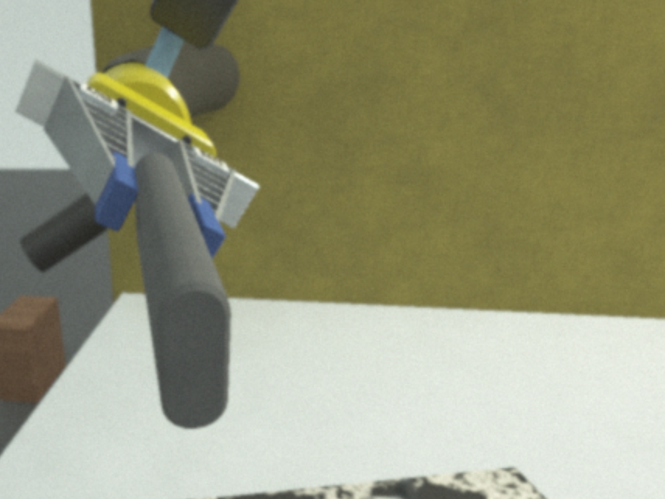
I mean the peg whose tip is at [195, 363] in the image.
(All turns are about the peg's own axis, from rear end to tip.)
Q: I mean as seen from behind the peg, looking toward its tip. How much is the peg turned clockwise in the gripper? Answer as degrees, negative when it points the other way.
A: 30
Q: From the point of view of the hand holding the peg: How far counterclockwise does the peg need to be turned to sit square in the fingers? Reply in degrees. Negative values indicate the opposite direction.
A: 30
